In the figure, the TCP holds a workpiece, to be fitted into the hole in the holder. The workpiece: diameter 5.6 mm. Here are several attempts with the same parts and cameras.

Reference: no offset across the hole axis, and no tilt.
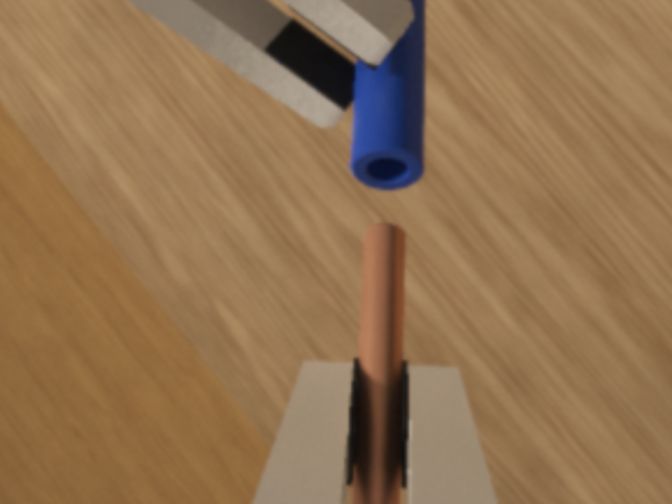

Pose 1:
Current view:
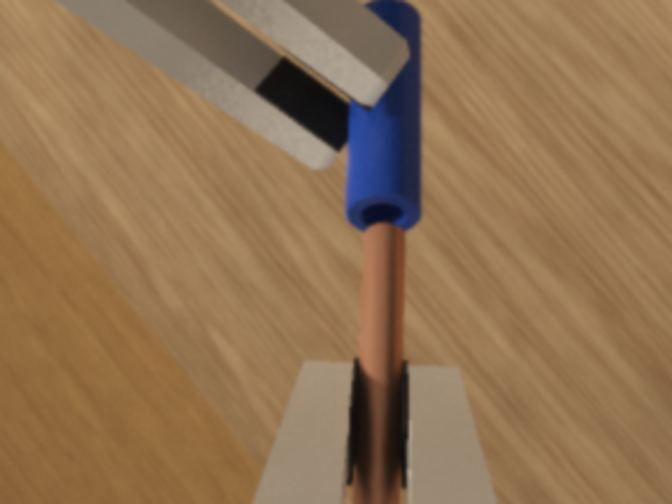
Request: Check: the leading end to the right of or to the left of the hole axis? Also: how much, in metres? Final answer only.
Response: 0.000 m

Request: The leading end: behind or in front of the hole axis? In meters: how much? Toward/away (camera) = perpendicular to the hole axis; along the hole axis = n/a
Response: Behind, 0.001 m

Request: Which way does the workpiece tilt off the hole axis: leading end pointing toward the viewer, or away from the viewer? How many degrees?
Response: Toward, 1°

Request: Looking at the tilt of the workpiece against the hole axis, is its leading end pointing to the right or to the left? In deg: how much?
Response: Right, 1°
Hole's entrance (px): (383, 216)
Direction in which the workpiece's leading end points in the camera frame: [0.05, -0.80, 0.60]

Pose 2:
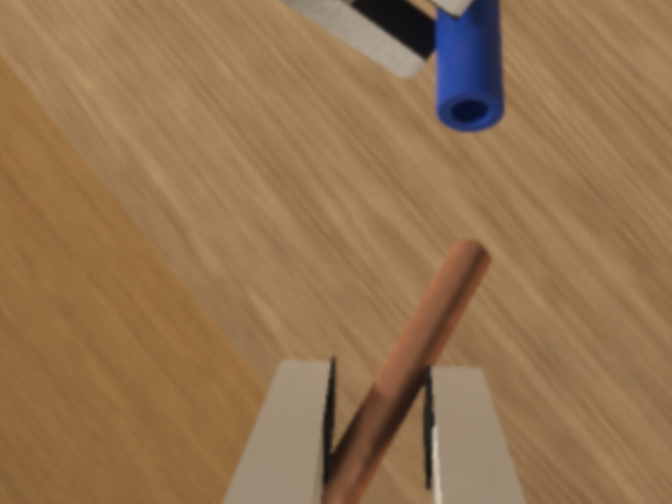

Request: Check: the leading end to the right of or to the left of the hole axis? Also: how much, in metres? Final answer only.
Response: 0.000 m

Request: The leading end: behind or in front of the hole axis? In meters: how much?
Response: In front, 0.004 m

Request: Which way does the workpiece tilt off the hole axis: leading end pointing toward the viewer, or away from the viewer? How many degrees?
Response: Away, 4°

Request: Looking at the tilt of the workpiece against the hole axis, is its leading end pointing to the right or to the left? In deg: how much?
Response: Right, 26°
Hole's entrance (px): (470, 113)
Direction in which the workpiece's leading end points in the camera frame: [0.48, -0.69, 0.54]

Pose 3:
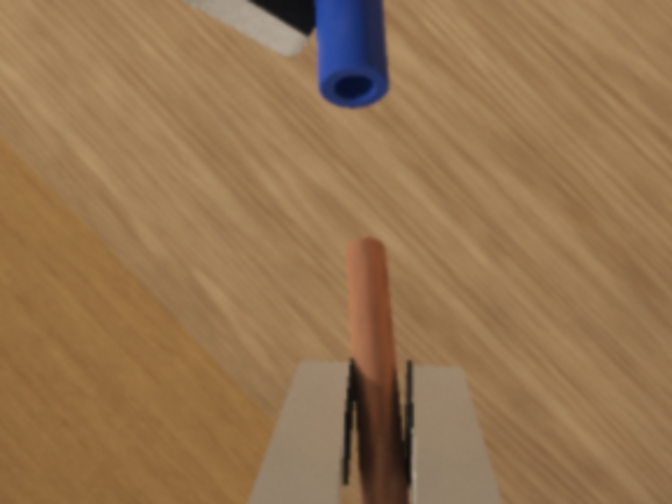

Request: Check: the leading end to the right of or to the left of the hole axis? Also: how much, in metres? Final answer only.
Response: 0.000 m

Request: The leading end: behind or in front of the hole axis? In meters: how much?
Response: Behind, 0.007 m

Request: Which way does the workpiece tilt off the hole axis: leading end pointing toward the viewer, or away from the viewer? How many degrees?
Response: Away, 14°

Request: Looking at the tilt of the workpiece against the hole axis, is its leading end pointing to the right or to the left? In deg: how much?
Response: Left, 1°
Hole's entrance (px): (354, 88)
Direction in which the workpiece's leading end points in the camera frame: [-0.04, -0.66, 0.75]

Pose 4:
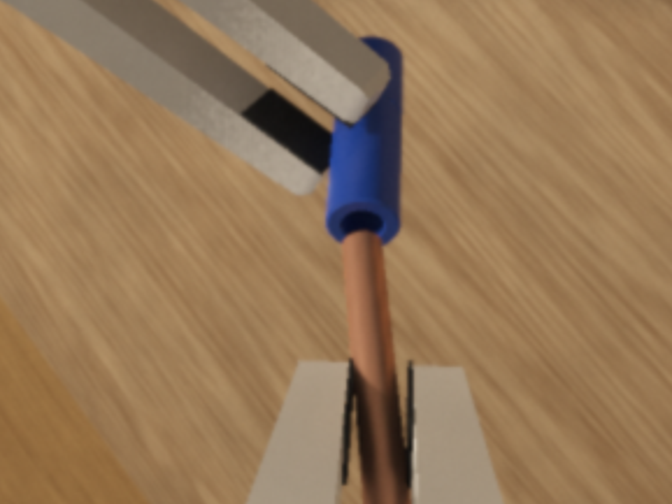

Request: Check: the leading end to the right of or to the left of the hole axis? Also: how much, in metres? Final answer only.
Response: 0.000 m

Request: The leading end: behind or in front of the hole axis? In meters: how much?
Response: Behind, 0.001 m

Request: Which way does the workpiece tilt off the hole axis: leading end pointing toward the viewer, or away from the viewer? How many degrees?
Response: Toward, 3°

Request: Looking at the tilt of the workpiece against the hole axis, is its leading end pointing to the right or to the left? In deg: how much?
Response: Left, 7°
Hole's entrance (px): (362, 226)
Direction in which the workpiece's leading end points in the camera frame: [-0.06, -0.71, 0.70]

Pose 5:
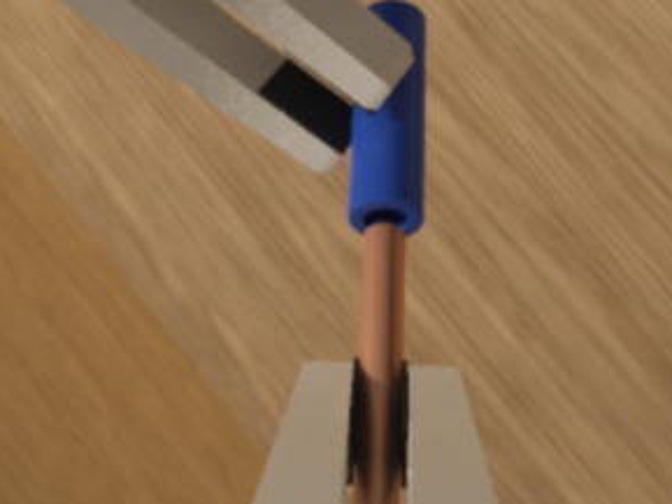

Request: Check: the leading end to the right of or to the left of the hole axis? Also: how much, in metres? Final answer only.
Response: 0.000 m

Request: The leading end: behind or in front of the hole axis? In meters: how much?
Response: Behind, 0.001 m

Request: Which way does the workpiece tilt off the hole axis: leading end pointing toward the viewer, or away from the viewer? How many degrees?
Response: 0°

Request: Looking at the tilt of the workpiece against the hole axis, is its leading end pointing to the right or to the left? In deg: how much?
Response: 0°
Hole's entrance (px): (385, 221)
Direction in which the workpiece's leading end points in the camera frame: [0.05, -0.80, 0.59]
